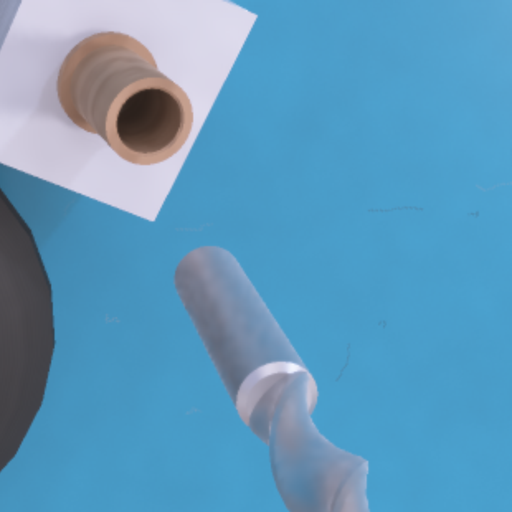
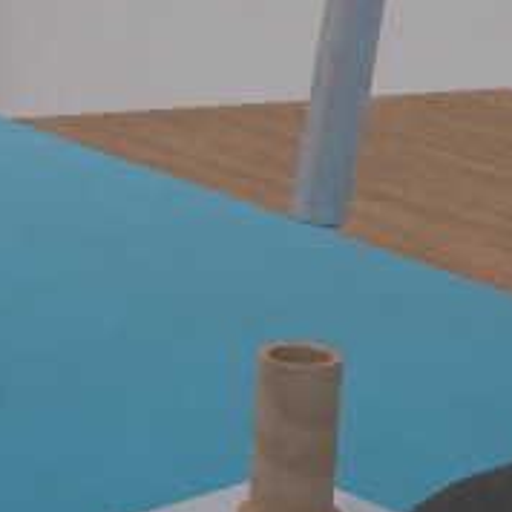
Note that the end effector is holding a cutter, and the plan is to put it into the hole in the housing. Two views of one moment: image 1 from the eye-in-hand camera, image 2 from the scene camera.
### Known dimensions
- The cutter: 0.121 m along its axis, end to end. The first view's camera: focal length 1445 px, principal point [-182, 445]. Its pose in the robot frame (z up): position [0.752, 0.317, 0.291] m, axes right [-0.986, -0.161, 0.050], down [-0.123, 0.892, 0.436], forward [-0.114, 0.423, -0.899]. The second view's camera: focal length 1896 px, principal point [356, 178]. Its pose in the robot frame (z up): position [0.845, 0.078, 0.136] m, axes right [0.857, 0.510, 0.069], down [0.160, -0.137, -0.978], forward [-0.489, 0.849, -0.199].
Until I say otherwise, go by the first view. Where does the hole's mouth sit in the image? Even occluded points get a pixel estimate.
[149, 121]
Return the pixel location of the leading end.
[205, 274]
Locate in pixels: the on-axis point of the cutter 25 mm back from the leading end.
[235, 326]
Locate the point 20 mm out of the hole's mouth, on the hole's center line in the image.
[179, 149]
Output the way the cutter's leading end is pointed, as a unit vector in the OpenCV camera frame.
[0.05, -0.44, 0.90]
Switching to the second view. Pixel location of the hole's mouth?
[300, 354]
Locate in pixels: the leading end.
[318, 221]
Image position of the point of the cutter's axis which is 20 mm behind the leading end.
[335, 122]
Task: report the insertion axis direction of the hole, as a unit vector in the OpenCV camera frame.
[-0.07, 0.98, 0.20]
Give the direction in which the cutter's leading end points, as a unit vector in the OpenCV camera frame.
[-0.16, 0.96, 0.23]
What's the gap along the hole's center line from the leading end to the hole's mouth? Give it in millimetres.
20 mm
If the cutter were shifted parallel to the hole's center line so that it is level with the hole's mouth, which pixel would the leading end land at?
[312, 320]
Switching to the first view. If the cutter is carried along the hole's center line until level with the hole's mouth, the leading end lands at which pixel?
[174, 239]
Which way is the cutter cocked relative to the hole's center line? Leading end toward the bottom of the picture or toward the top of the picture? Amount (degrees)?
0°
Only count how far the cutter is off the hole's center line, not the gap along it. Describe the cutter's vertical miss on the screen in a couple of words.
Too far down
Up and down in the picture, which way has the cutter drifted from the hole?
Down
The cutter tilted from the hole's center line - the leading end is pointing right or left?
Right
